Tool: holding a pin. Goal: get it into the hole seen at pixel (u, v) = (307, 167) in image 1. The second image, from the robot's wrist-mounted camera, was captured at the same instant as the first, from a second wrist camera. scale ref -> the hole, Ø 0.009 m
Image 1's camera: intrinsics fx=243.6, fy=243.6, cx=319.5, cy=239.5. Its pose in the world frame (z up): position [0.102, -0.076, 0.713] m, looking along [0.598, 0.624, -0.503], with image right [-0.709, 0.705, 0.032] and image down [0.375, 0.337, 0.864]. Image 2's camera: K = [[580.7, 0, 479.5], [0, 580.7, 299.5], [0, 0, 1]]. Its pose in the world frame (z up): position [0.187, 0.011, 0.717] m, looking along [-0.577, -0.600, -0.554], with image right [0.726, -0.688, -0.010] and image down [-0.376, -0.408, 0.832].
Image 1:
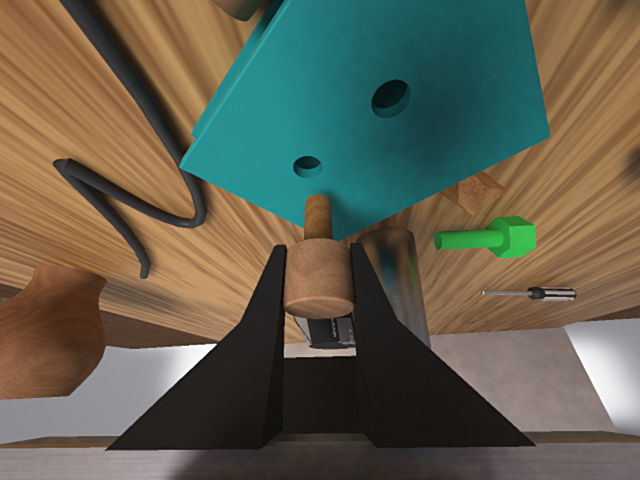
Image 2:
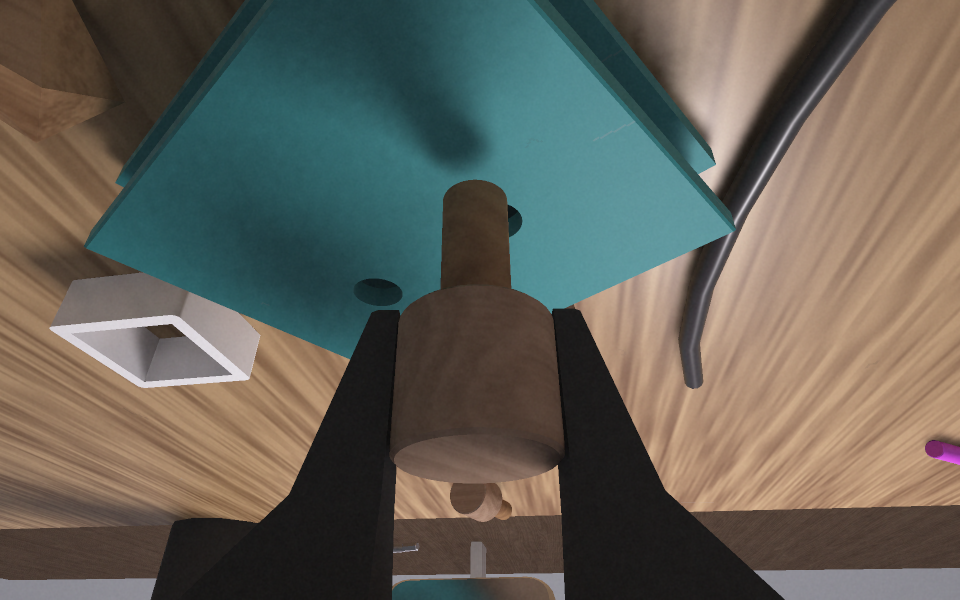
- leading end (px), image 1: [318, 203]
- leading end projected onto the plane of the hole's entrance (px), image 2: [475, 173]
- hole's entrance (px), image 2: [493, 222]
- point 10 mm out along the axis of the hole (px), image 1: [307, 193]
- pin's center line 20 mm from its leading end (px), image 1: [318, 257]
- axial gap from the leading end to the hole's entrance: 5.5 mm
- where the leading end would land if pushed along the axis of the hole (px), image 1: [317, 190]
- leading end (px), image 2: [475, 202]
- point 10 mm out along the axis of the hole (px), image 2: [493, 274]
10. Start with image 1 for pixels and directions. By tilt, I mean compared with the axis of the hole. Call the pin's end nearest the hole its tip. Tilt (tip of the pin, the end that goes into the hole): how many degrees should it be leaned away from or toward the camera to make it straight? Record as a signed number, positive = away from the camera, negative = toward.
-1.7°
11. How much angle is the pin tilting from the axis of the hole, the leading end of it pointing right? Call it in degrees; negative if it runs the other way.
1.2
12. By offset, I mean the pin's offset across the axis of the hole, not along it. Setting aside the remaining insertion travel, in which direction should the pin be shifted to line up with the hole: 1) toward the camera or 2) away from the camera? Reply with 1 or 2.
1
